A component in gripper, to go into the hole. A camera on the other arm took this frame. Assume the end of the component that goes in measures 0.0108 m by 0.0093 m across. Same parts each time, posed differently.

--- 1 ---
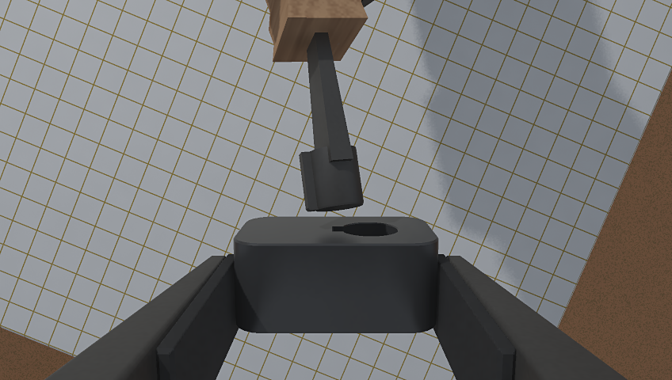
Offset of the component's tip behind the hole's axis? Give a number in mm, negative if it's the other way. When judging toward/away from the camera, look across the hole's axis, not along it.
-0.2
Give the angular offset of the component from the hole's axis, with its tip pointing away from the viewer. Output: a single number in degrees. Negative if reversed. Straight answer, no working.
-17
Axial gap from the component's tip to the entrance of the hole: 4.0 mm

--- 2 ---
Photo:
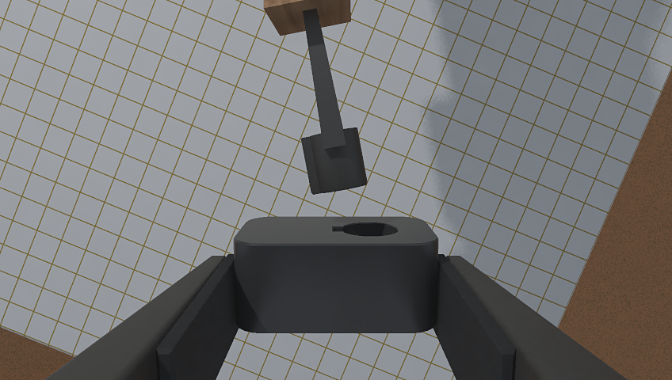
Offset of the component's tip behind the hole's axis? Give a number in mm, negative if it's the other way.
2.3
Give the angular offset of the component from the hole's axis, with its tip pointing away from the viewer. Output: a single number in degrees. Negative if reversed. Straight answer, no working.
-6
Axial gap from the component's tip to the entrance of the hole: 7.2 mm

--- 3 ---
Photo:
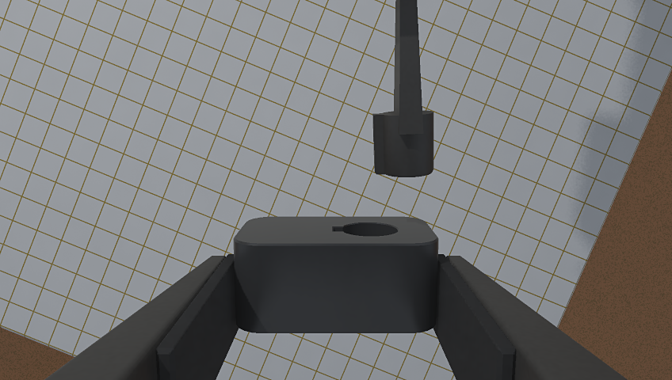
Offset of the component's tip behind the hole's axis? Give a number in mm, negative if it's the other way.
1.0
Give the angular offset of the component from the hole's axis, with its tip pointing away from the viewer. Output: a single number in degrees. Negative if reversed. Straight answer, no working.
5
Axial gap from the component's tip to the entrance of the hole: 10.8 mm

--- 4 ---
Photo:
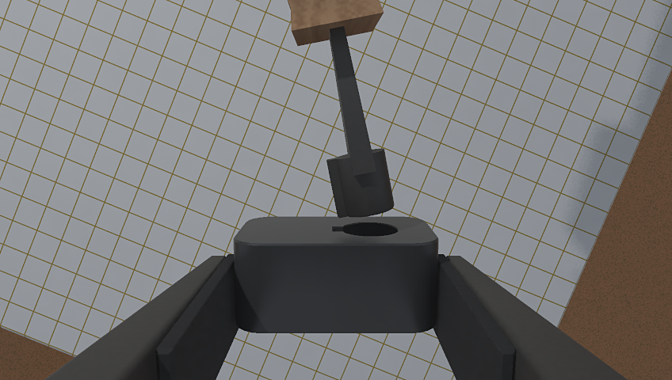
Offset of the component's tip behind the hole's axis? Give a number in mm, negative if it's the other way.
0.1
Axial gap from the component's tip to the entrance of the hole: 3.5 mm

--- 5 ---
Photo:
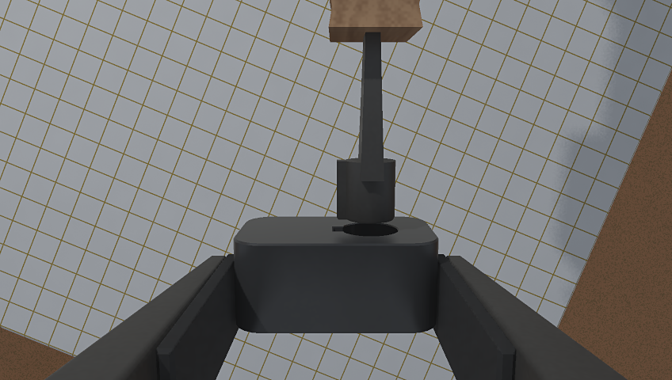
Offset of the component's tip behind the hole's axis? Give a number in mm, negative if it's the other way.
0.0
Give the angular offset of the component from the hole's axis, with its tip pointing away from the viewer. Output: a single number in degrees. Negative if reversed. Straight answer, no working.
0
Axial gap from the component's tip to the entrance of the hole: 2.1 mm

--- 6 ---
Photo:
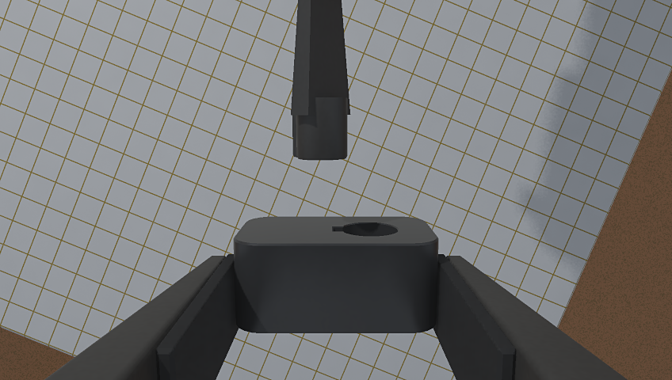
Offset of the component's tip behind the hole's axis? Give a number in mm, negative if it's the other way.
0.1
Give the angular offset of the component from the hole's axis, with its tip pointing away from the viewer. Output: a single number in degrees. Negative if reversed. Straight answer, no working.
-1
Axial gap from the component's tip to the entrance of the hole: 13.3 mm

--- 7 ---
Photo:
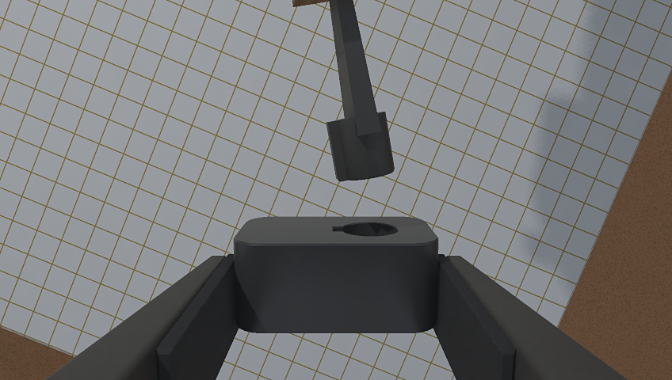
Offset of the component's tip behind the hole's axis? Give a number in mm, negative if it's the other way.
-0.1
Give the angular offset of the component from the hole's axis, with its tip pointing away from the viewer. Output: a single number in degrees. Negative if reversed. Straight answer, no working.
1
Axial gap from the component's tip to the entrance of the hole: 10.3 mm

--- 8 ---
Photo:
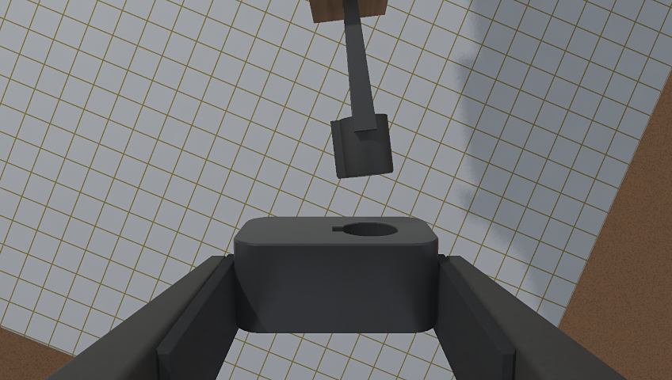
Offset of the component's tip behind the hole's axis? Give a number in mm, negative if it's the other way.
2.3
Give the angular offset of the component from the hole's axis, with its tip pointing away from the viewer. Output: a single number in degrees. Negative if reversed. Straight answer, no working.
-9
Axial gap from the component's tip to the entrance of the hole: 9.9 mm
